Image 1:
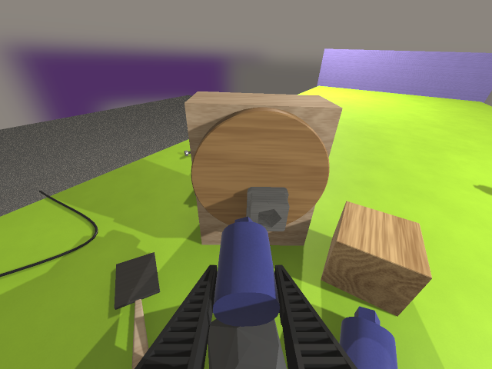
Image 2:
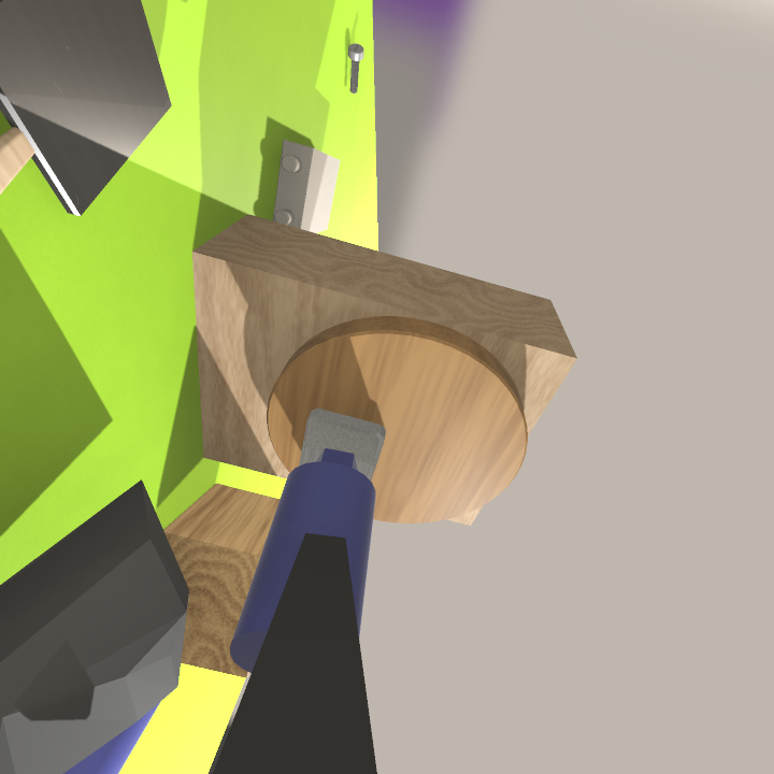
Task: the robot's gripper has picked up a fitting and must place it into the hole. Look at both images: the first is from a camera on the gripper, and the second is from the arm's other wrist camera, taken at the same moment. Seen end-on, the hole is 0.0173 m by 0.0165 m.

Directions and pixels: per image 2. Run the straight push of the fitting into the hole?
No. Tilt the fitting's back end 3° left, pivoting on its leading end. Move the fitting 17 mm farther from the camera. Then push it straight in.
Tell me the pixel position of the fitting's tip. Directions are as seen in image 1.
(244, 224)
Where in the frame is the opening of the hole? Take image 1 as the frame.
(268, 218)
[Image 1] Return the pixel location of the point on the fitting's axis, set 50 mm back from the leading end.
(246, 300)
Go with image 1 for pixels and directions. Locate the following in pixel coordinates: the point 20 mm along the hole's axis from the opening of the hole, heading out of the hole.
(272, 241)
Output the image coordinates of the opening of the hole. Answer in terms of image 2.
(332, 479)
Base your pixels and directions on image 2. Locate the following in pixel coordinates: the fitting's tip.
(337, 463)
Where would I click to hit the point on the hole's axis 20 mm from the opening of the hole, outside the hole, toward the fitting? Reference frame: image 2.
(317, 529)
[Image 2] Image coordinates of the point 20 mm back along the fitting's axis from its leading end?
(324, 518)
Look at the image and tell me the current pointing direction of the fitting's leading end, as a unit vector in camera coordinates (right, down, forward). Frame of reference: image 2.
[0.07, -0.61, 0.79]
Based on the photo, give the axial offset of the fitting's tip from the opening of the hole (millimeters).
7 mm
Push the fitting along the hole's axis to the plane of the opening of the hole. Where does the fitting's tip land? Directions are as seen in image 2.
(341, 448)
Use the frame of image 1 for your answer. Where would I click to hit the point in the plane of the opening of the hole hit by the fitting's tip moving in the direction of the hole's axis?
(244, 217)
